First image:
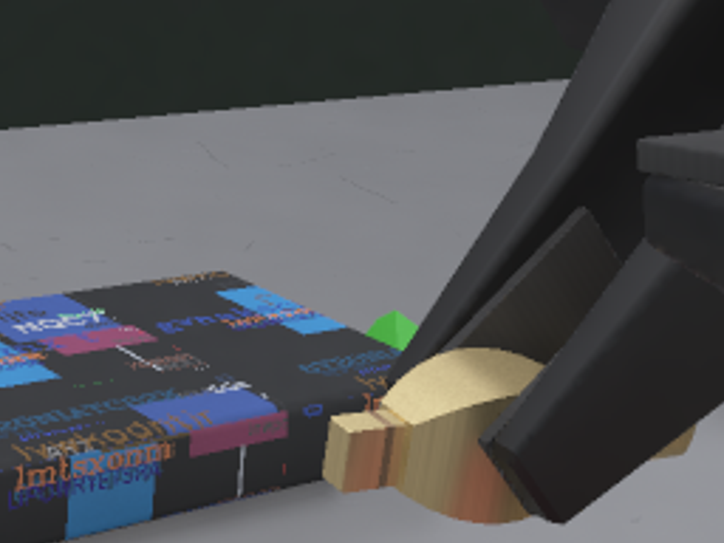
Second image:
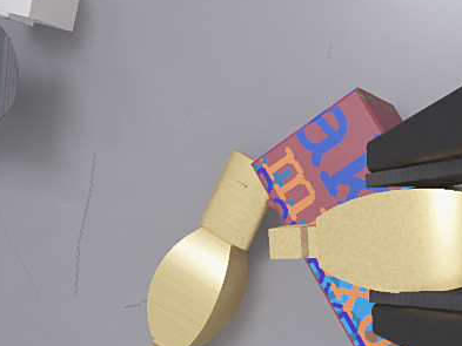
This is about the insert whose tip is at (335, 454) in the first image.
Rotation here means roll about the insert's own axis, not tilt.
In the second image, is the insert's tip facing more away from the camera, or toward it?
away
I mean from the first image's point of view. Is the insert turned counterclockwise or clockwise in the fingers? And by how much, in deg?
4° clockwise
